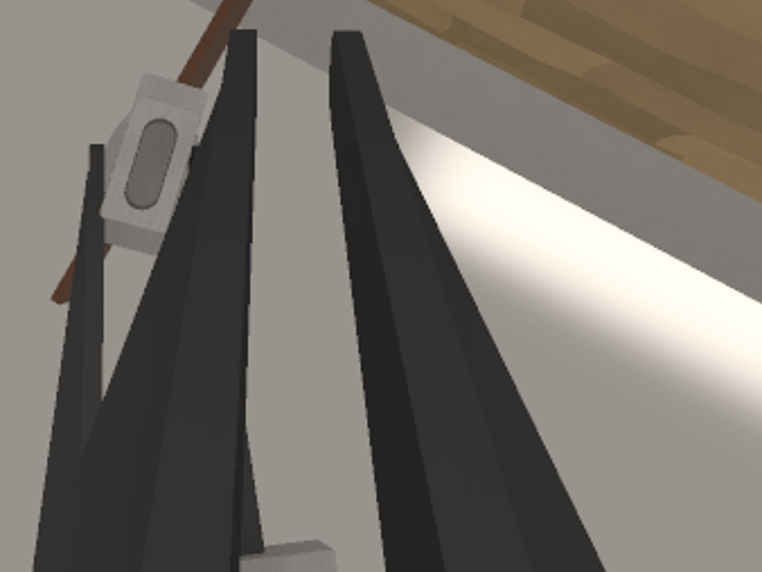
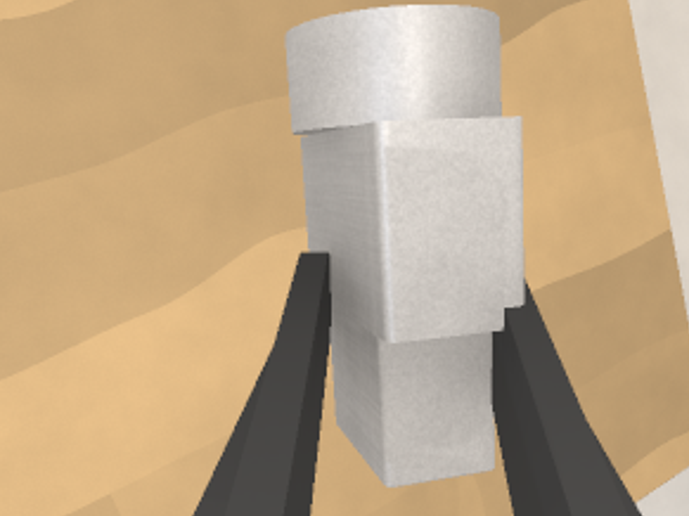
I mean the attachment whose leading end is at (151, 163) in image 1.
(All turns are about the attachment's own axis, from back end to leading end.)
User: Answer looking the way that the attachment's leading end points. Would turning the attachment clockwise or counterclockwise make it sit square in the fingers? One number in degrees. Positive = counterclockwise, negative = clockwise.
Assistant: -16
